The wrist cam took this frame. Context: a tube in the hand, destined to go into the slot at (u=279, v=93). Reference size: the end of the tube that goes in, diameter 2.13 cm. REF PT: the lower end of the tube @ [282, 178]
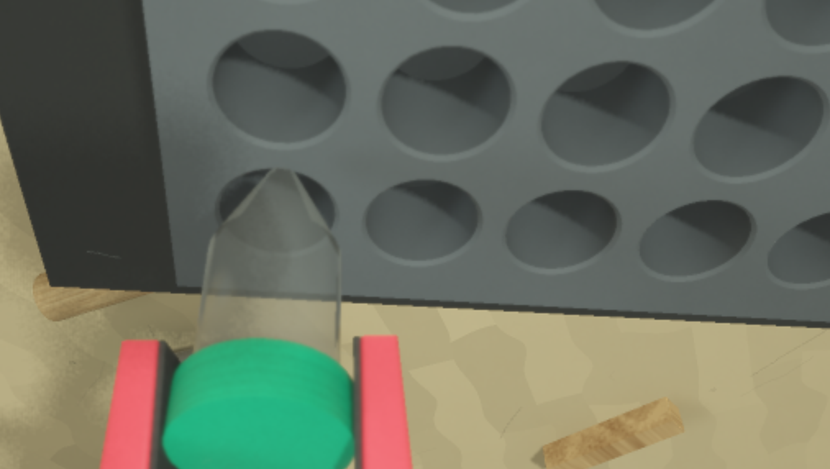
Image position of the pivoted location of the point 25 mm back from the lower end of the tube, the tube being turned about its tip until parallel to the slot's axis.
[273, 286]
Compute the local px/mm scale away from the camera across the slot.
4.9
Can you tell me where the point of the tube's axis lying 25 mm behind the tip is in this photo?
[273, 286]
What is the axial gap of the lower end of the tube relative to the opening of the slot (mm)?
7.9
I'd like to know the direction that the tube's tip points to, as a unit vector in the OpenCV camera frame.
[-0.03, -0.78, 0.63]
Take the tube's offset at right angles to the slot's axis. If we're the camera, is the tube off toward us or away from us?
away from us
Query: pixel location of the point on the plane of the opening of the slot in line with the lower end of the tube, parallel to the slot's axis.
[284, 149]
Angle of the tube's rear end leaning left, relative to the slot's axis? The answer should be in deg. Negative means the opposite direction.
0
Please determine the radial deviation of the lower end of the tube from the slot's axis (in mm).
12.0
